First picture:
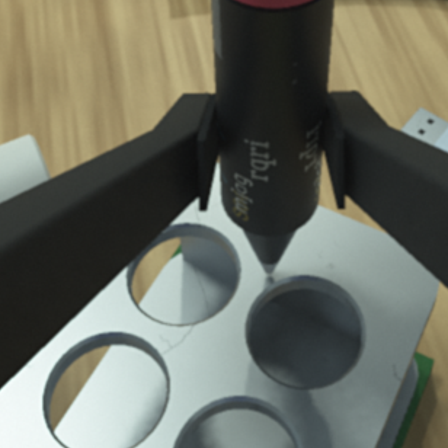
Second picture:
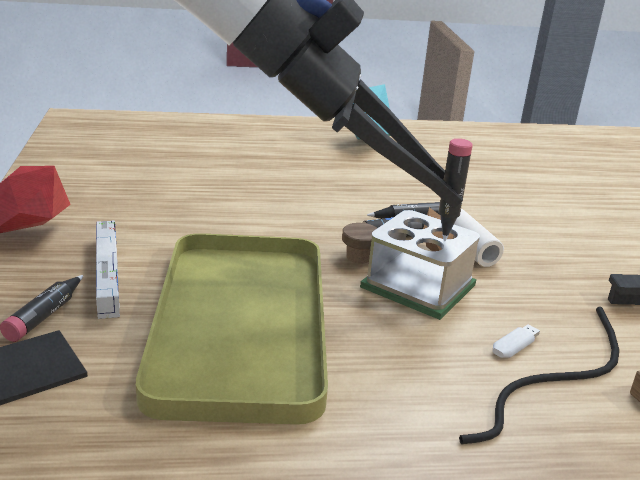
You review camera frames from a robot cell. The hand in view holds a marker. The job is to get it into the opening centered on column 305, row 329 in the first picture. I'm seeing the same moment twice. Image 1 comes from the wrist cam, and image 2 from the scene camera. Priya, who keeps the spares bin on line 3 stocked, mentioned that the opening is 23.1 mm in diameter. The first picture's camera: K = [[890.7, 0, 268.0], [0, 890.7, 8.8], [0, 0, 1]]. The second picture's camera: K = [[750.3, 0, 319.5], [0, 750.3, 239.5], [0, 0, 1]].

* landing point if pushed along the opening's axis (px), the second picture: (444, 242)

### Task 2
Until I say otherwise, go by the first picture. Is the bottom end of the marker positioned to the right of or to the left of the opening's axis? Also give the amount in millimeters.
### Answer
left, 8 mm

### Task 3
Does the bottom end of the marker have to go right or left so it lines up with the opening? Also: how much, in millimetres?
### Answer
right, 8 mm
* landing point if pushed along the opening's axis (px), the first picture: (269, 273)
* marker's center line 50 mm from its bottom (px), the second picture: (453, 189)
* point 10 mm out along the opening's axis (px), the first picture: (306, 304)

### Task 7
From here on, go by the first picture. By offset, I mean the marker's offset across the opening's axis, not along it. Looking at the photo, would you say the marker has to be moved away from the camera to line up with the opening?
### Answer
No
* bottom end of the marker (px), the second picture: (444, 241)
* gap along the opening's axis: 1 mm
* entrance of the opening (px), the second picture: (429, 244)
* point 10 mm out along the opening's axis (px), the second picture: (431, 234)
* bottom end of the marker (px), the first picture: (269, 270)
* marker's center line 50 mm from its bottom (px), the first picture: (271, 117)
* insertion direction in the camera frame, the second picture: [-0.07, 0.88, 0.47]
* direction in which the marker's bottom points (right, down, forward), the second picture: [-0.07, 0.87, 0.49]

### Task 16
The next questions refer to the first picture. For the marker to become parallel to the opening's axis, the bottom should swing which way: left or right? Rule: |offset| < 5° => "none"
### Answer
none

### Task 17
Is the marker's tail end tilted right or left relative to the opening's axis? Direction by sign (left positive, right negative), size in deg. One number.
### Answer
-1

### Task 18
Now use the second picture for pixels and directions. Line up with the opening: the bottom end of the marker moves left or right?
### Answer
left

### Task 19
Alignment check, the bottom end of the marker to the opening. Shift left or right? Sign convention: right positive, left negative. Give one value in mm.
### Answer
-12
